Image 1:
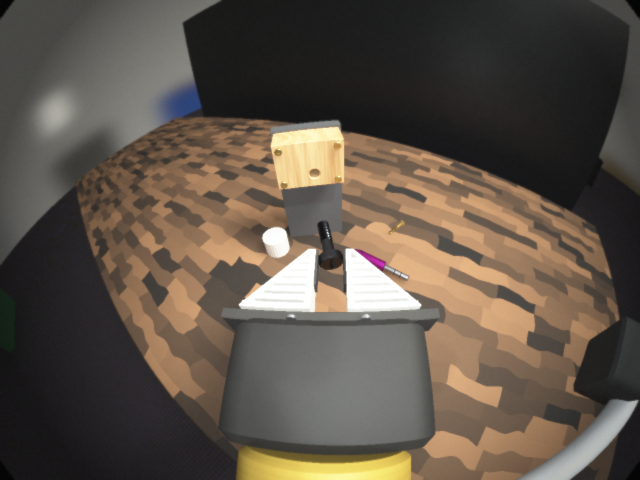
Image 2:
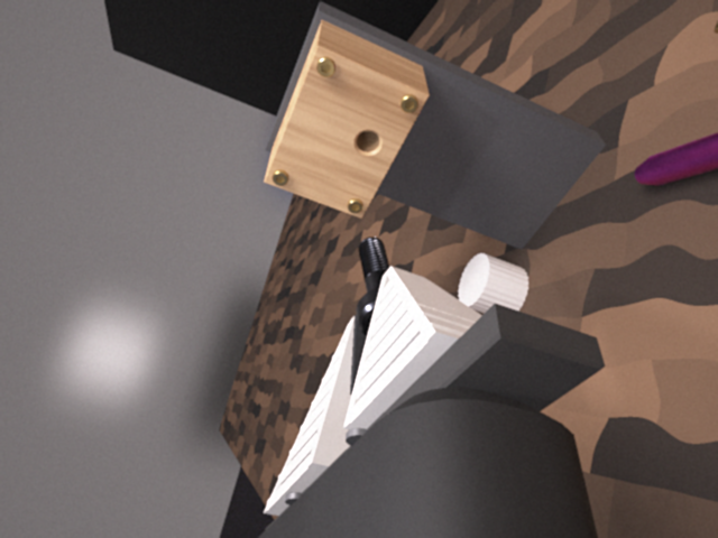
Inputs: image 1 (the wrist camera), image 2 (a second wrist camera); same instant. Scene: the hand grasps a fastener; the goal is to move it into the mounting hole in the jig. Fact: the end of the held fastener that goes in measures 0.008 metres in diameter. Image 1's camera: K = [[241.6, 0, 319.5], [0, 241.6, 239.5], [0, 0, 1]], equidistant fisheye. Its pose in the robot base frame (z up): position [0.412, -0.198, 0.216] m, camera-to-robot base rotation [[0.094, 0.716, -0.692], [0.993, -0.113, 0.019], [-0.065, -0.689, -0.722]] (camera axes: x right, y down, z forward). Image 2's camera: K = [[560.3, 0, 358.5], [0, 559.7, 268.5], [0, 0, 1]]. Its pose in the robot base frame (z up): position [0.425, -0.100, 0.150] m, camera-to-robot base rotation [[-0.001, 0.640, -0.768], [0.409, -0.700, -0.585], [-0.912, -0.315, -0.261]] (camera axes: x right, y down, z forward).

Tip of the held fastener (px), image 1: [322, 224]
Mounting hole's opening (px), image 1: [314, 173]
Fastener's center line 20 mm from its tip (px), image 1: [328, 247]
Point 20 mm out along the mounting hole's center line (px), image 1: [316, 186]
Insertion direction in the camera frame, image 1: [-0.09, -0.72, 0.69]
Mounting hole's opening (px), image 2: [368, 142]
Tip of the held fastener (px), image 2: [371, 246]
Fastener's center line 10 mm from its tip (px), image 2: [375, 267]
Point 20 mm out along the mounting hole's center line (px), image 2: [368, 168]
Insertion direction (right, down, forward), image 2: [0.00, -0.64, 0.77]
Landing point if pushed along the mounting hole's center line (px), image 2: [368, 142]
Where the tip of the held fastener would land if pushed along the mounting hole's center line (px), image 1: [314, 173]

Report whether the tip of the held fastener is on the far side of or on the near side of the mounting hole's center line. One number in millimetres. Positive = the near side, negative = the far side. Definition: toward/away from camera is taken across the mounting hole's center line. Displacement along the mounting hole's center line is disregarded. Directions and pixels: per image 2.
0.2
